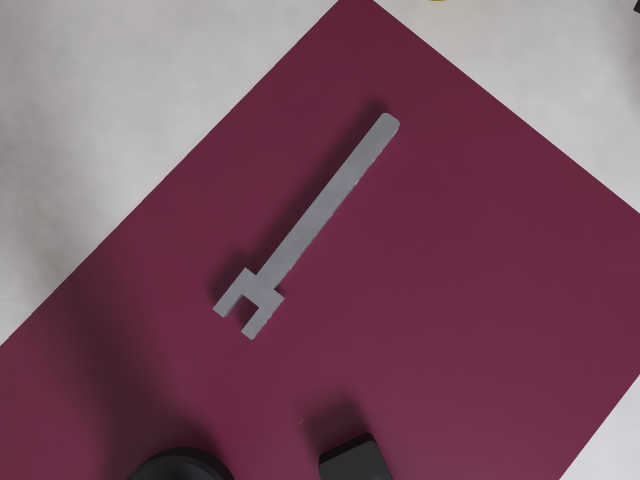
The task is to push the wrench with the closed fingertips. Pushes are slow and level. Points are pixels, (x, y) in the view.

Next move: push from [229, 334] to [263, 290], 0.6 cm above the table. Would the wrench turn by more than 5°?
No
